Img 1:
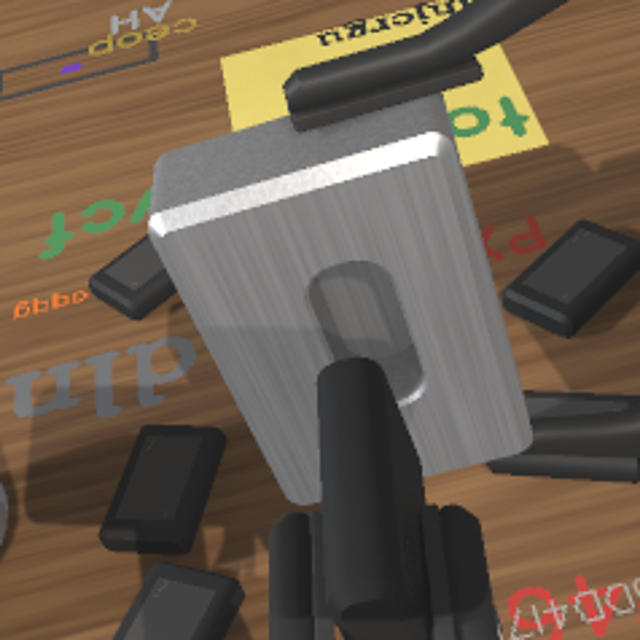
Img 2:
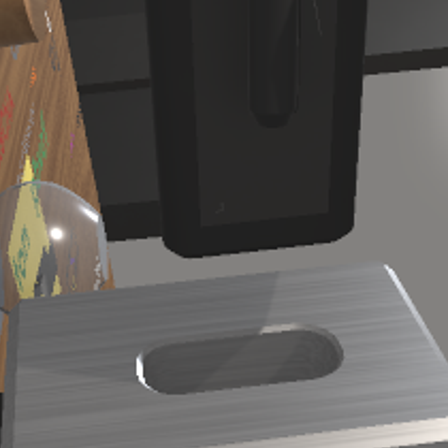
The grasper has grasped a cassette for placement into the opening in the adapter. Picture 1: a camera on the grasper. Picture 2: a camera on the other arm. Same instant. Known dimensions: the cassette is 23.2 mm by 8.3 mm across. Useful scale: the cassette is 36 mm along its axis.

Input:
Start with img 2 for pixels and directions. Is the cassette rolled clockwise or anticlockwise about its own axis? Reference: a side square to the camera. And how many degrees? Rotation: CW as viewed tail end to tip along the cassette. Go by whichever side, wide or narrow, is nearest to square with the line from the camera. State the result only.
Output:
Anticlockwise, 12°
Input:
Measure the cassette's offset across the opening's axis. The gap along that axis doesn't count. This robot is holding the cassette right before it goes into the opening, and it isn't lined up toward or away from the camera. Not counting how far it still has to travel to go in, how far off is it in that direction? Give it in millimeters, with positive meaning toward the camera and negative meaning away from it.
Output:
-0.6 mm
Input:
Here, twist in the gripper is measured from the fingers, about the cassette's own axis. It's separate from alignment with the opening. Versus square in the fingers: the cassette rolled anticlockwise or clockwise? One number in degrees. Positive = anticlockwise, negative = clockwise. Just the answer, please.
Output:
17
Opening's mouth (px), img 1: (368,340)
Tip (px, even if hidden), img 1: (370,417)
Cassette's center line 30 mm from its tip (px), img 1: (387,612)
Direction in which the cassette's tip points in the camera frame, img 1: [-0.05, -0.71, 0.70]
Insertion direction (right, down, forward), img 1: [-0.06, -0.71, 0.70]
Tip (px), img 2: (257,239)
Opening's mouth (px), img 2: (239,357)
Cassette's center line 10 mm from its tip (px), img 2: (257,164)
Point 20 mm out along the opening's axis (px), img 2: (237,225)
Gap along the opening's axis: 1.76 cm
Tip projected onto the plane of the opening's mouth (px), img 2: (257,354)
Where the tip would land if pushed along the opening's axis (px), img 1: (362,327)
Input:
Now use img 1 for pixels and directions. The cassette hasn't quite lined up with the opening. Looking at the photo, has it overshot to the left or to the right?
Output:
It has overshot to the left.
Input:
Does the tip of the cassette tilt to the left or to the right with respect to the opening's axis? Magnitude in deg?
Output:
0°
